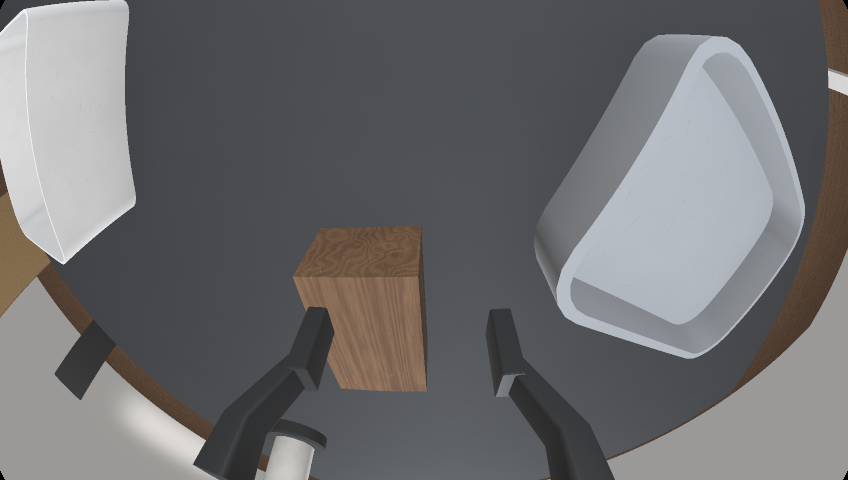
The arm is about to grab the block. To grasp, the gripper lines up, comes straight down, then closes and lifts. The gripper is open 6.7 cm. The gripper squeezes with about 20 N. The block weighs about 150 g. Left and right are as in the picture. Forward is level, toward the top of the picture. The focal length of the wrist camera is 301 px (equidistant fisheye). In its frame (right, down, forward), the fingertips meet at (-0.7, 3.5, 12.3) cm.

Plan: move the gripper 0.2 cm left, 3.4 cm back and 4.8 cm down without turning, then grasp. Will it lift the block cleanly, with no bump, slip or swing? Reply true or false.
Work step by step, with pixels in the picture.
Open fingertips: (357, 300) and (465, 301)
Their height above the table: 0.9 cm
Way in: a finger hits the block at (335, 351).
Answer: false

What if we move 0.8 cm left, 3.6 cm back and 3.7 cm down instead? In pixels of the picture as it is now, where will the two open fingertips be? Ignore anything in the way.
(346, 315) and (457, 316)

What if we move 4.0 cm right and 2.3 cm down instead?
(424, 288) and (557, 285)

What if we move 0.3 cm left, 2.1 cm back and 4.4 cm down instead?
(352, 290) and (467, 290)

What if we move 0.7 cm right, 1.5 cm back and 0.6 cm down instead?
(354, 333) and (494, 333)
